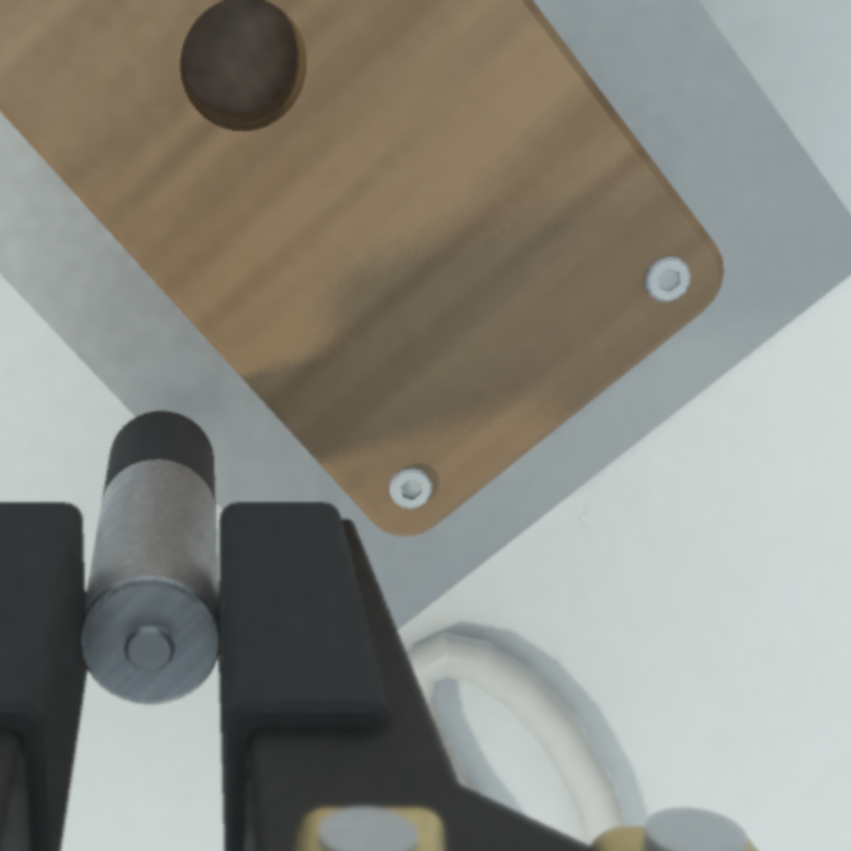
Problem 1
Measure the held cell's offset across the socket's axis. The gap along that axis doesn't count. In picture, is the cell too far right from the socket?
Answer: No

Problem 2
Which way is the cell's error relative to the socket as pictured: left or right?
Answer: Left

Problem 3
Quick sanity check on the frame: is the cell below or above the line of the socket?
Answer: Below

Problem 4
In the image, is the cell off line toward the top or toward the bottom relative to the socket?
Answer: Toward the bottom
